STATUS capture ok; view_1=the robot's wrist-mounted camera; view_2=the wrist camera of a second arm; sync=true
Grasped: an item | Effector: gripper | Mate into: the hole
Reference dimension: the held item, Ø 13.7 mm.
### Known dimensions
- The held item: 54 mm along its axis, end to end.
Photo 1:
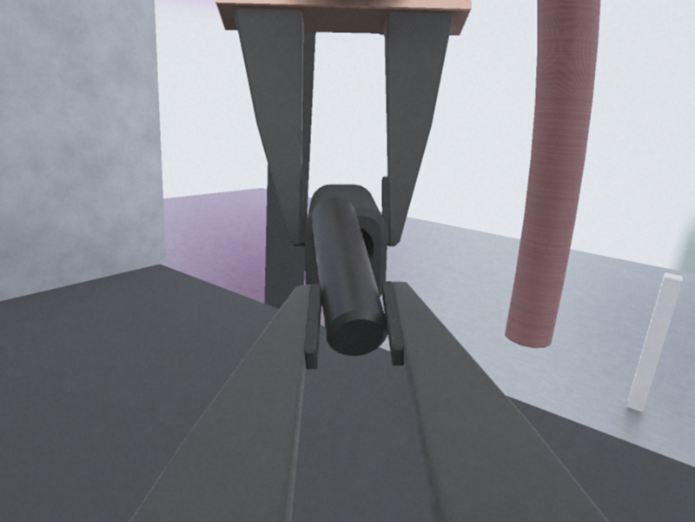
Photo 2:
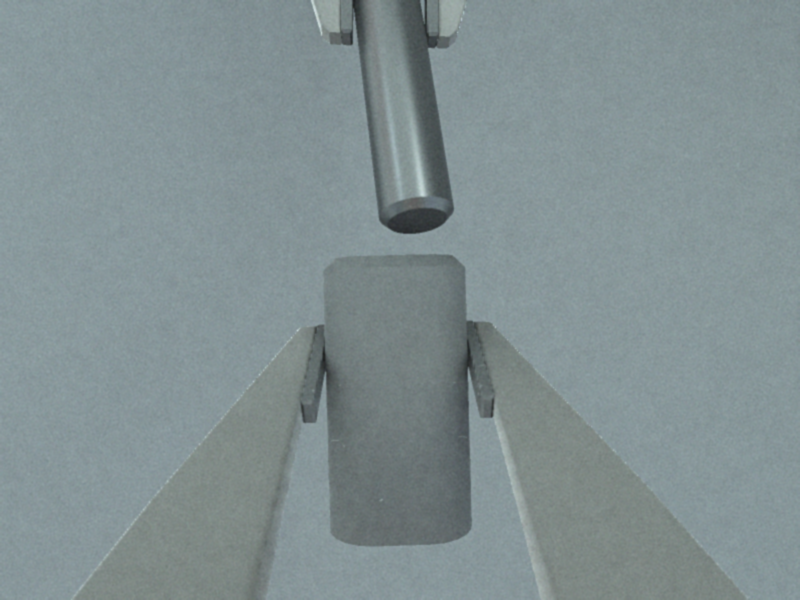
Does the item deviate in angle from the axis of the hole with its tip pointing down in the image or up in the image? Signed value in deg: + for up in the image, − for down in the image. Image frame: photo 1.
17
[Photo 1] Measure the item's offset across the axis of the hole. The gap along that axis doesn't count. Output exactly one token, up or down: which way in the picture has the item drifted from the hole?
up
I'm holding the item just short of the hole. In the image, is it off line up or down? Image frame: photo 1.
up
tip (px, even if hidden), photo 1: (333, 214)
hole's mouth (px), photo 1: (350, 248)
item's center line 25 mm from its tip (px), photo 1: (342, 260)
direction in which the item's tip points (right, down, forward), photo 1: [-0.12, -0.57, 0.81]
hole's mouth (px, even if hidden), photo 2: (387, 259)
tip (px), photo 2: (417, 221)
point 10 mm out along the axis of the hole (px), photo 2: (386, 209)
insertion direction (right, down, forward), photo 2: [0.03, 1.00, 0.01]
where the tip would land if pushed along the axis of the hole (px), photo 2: (418, 253)
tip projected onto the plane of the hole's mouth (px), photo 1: (333, 211)
